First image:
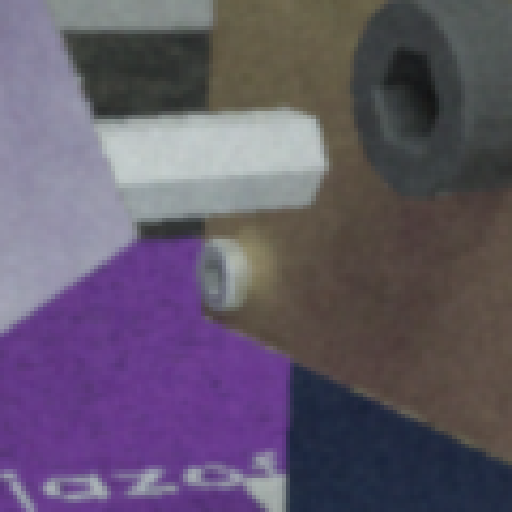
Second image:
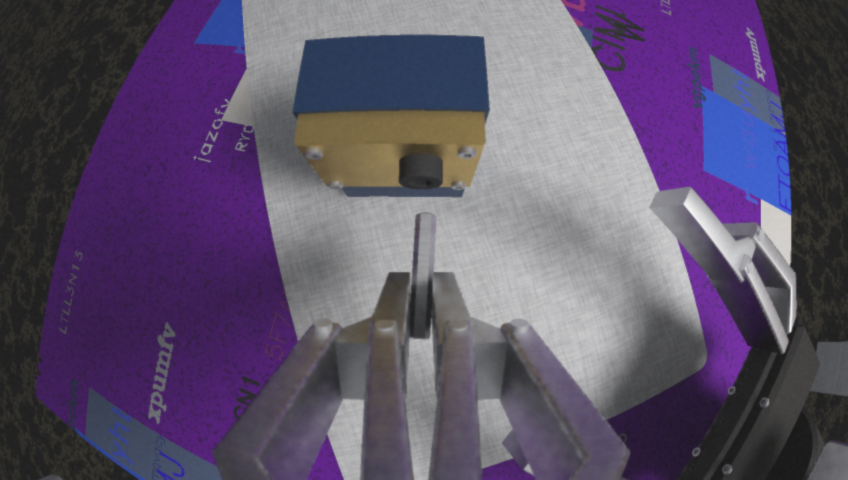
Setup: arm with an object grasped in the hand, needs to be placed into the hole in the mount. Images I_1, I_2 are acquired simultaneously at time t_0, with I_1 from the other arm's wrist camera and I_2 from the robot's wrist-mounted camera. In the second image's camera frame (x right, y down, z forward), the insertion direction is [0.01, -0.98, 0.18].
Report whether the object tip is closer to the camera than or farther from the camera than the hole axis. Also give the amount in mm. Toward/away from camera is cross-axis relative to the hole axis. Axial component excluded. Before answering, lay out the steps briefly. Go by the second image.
The second image: tip at (426, 214), hole at (420, 183)
The first image: tip at (304, 156), hole at (405, 97)
Let g be the gap along the axis, d the offset away from the second image's camera, and s the offset to the right in the second image
s ≈ 1.9 mm
In the second image it looks 10.9 mm out along the axis: 0.95 g + 0.32 d = 10.9
In the first image it looks 3.6 mm across the axis (down is positive): 0.97 d + 0.24 s = 3.6
Solving: g = 10.4 mm, d = 3.2 mm
Answer: Farther, 3.2 mm

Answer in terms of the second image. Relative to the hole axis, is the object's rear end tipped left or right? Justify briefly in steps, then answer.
Tip at (426, 214)
30 mm back along its center line: (421, 301)
If it were straight, that would be at (425, 301)
The difference has a component of 4.0 px left
At about 2.98 px/mm, that's 4.0 / 2.98 = 1.3 mm
Its rear end leans asin(1.3 / 30) = 2° that way, so its tip points right
Answer: Left

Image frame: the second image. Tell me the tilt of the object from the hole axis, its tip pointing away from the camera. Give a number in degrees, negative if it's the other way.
1

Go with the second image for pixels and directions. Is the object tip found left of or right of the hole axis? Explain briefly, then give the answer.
Tip at (426, 214), hole at (420, 183)
Gap along the axis ≈ 10.5 mm
Pushed straight in, it lands at (426, 186)
Its miss has a component of 5.5 px right
Scale that way ≈ 2.85 px/mm
Offset = 5.5 / 2.85 = 1.9 mm
Answer: Right
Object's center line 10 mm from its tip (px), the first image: (186, 165)
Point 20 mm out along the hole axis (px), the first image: (182, 119)
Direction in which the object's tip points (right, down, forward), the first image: [0.85, 0.03, 0.53]
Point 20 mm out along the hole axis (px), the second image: (420, 239)
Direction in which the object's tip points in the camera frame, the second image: [0.06, -0.98, 0.19]
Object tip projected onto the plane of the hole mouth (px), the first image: (418, 144)

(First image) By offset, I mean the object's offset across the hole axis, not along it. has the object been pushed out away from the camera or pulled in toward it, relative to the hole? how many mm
pulled in toward the camera, 1.1 mm
